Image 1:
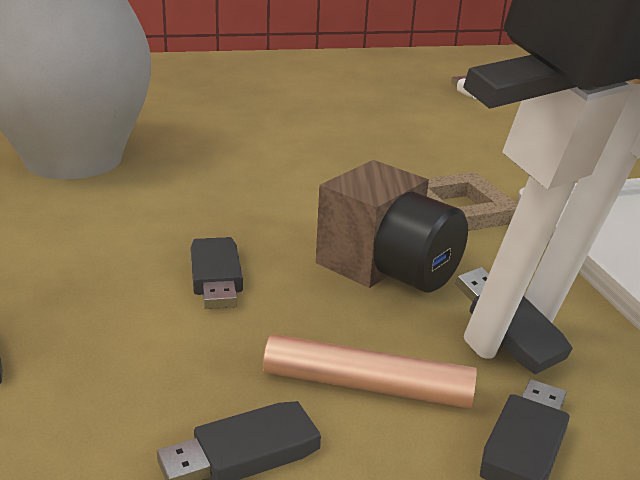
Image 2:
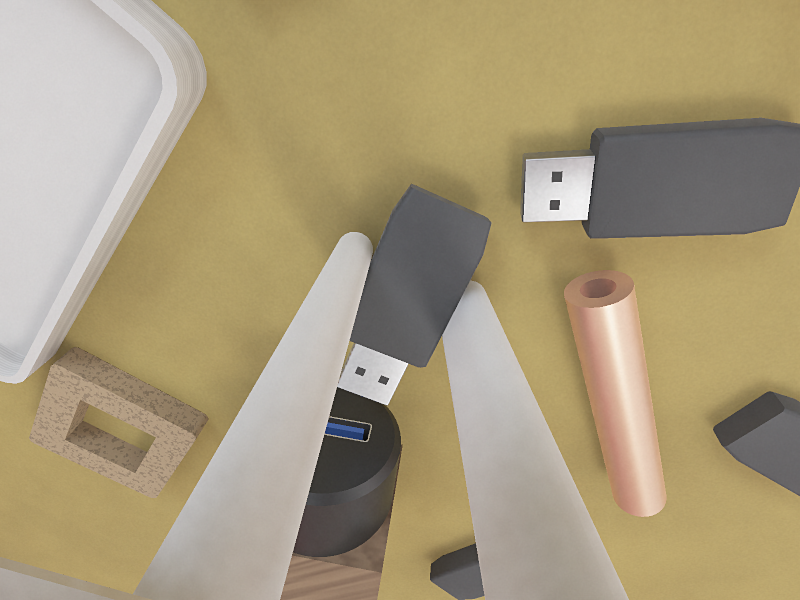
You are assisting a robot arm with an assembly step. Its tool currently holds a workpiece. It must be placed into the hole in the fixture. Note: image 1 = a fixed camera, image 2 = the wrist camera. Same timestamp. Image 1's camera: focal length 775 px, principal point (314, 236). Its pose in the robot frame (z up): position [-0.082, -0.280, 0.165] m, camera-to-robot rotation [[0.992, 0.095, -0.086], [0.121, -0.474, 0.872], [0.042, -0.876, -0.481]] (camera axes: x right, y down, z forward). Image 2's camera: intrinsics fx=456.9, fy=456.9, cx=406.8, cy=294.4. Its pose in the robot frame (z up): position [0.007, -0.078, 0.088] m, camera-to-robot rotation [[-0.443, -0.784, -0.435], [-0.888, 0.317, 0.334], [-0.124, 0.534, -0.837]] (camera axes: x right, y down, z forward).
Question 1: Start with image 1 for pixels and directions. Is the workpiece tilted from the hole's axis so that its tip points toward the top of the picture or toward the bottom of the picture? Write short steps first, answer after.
Tip at (468, 275)
30 mm back along its center line: (523, 330)
If it were straight, that would be at (543, 306)
The difference has a component of 29.7 px toward the bottom of the picture
At about 2.87 px/mm, that's 29.7 / 2.87 = 10.3 mm
Its rear end leans asin(10.3 / 30) = 20° that way, so its tip points toward the top of the picture
=> Up
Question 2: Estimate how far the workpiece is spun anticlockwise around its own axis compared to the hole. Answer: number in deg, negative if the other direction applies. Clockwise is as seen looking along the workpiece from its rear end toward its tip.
4
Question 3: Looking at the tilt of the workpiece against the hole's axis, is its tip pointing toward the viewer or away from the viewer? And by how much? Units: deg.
Away, 6 deg
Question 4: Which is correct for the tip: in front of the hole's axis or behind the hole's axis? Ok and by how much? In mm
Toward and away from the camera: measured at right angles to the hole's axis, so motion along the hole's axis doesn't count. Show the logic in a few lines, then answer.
Image 1: tip at (468, 275), hole at (441, 259)
Image 2: tip at (363, 391), hole at (343, 428)
Let g be the gap along the axis, d the offset away from image 1's camera, and s the offset downward in image 1
s ≈ 1.6 mm
In image 1 it looks 11.2 mm out along the axis: 0.91 g + 0.41 d = 11.2
In image 2 it looks 3.8 mm across the axis (right is positive): -0.72 d + 0.7 s = 3.8
Solving: g = 14.0 mm, d = -3.7 mm
=> In front, 3.7 mm
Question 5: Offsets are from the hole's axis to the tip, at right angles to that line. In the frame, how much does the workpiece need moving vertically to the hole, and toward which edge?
1.6 mm, toward the top edge
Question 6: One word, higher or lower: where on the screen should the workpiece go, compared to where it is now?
higher
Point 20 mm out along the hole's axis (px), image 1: (487, 278)
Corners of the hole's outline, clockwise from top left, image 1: (433, 259), (450, 248), (449, 259), (432, 271)
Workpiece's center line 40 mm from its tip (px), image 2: (440, 225)
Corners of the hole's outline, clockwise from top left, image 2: (320, 415), (371, 424), (367, 441), (314, 431)
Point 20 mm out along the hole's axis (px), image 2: (347, 365)
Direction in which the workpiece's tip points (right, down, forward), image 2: [-0.40, 0.86, 0.32]
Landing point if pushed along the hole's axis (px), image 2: (359, 433)
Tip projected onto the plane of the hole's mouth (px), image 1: (436, 261)
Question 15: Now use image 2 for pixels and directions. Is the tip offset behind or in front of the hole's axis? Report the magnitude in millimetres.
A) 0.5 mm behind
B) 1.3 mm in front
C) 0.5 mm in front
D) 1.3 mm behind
B
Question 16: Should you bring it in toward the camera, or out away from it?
Out away from it
